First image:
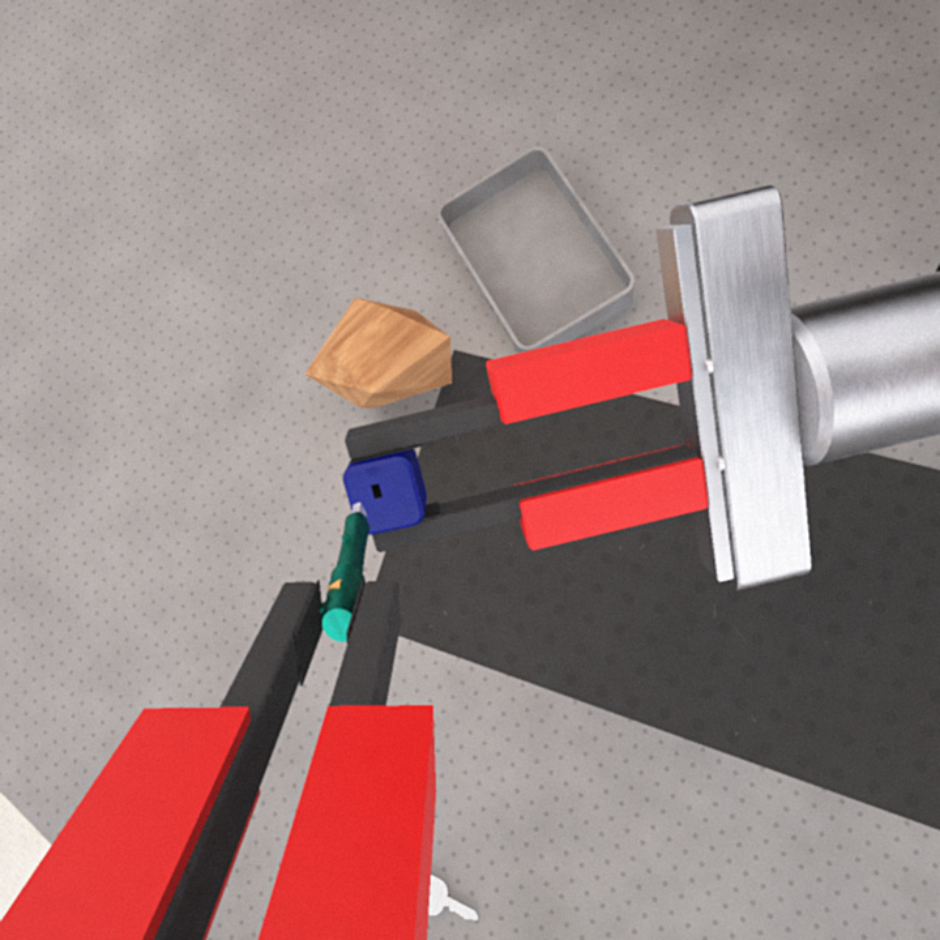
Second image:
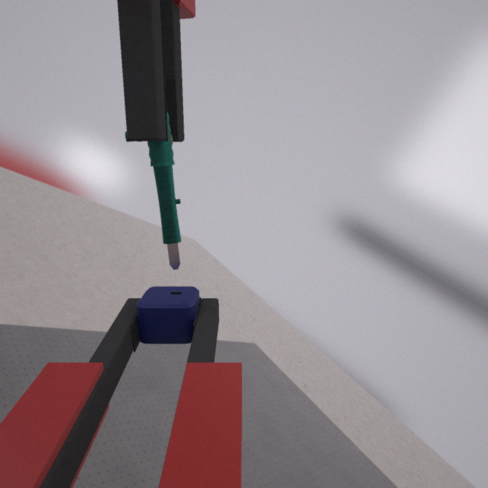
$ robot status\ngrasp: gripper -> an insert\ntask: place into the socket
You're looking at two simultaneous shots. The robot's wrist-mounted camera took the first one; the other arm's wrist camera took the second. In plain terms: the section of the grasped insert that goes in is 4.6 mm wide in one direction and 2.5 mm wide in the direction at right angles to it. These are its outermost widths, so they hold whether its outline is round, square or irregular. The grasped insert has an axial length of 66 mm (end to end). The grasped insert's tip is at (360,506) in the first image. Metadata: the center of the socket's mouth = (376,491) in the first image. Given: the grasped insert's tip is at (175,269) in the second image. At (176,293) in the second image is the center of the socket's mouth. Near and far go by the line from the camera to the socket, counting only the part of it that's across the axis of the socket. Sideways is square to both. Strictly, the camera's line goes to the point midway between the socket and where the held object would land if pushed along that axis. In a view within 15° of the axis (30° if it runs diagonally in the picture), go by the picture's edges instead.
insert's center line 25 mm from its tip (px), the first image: (354,542)
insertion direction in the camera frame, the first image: [0.00, -0.32, 0.95]
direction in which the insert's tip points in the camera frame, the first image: [-0.07, -0.37, 0.93]
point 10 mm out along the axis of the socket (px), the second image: (175,271)
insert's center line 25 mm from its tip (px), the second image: (168,214)
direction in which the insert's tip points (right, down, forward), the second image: [0.06, 0.95, 0.30]
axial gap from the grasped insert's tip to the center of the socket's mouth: 9.9 mm
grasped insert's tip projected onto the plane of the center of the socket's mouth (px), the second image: (176,290)
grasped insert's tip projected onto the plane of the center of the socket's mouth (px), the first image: (365,494)
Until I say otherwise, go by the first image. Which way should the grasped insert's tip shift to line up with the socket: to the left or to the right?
right
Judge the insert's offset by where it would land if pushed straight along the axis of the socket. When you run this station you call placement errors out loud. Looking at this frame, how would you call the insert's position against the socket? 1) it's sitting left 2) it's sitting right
1
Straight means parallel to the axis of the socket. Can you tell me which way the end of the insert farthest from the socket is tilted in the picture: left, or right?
Right
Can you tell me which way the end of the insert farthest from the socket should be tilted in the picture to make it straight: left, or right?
Left
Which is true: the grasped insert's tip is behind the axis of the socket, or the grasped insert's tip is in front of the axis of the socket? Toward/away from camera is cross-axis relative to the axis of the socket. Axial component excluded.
behind
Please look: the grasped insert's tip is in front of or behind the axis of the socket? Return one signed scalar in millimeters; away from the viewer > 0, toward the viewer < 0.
+2.6
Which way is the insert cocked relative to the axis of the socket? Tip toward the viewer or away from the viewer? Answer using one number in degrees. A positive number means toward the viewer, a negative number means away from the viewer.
+1
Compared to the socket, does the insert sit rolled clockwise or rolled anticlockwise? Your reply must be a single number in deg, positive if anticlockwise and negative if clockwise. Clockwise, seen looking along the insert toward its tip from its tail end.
+9
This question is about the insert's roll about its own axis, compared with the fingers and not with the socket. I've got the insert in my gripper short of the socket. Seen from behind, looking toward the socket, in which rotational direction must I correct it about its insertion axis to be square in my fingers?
Clockwise
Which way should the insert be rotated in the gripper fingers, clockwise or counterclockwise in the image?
Clockwise
